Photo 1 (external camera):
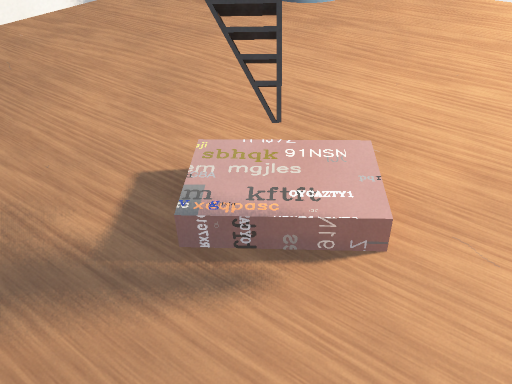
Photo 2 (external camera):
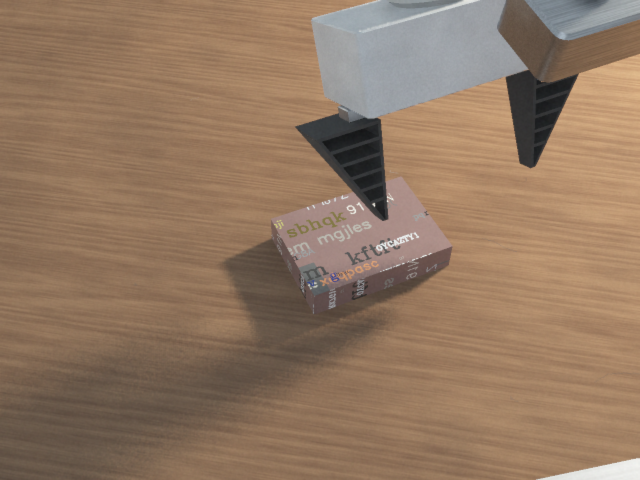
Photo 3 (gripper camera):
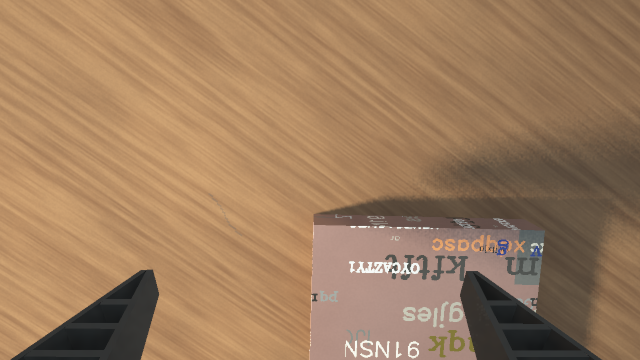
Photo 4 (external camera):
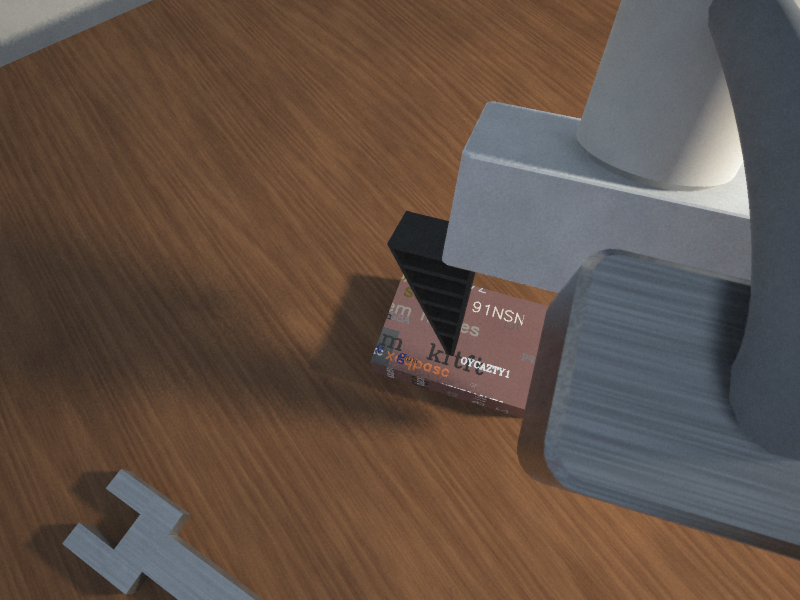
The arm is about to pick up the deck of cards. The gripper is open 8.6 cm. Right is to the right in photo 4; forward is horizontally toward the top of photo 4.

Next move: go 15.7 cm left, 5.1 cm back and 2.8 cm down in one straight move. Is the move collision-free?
Yes.
